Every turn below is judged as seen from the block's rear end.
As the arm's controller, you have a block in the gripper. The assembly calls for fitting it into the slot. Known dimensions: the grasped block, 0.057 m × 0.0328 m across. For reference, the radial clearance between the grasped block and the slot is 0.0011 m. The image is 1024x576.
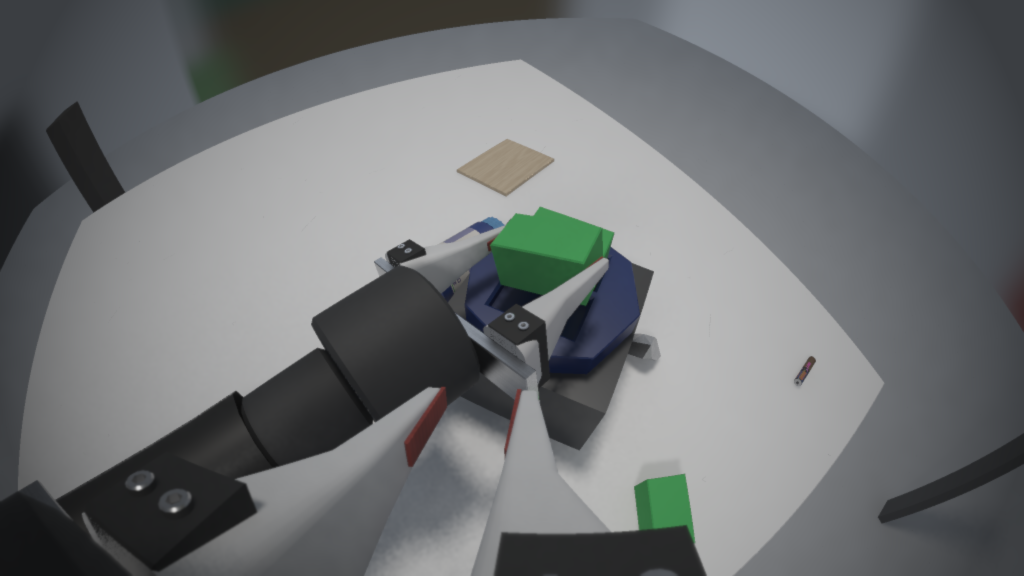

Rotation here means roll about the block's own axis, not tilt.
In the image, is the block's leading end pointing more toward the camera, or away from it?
Away

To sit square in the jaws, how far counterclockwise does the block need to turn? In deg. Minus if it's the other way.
-18
